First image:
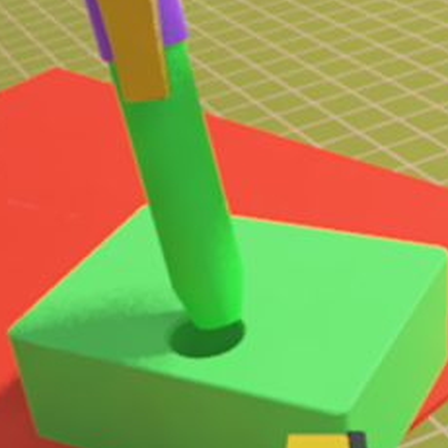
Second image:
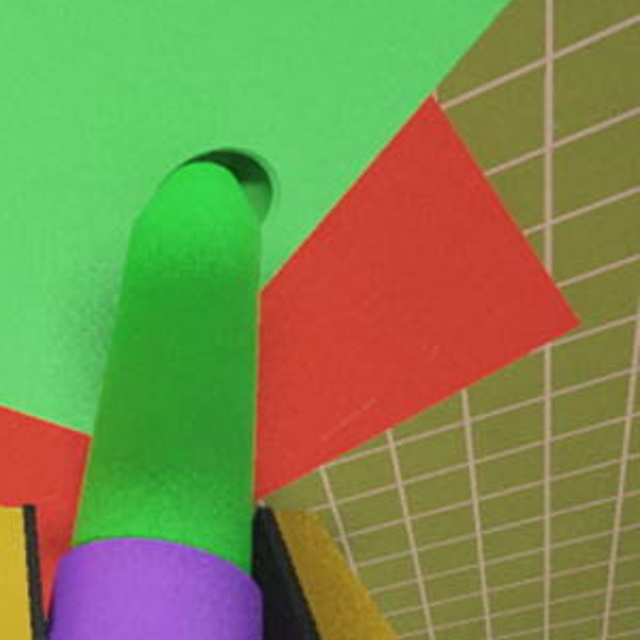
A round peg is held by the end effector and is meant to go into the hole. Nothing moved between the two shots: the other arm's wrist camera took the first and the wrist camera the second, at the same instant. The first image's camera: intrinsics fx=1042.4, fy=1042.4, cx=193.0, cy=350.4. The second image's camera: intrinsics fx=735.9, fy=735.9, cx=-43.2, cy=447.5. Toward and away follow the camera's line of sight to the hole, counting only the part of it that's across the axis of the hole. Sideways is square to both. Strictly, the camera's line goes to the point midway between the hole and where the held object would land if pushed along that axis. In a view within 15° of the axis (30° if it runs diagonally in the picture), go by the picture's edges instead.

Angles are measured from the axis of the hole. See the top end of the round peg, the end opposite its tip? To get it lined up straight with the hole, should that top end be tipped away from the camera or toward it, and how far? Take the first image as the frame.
Toward the camera, 15 degrees.
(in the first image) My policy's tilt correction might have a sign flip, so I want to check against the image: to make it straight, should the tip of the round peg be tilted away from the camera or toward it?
The tip should be tilted away from the camera.
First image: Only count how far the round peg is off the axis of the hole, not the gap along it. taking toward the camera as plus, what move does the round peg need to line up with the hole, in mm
+3.2 mm
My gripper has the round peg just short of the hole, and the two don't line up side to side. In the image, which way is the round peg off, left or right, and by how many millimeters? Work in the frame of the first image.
Right, 4.4 mm
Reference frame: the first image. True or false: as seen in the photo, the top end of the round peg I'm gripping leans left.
True
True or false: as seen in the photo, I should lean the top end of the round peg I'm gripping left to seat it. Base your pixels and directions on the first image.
False
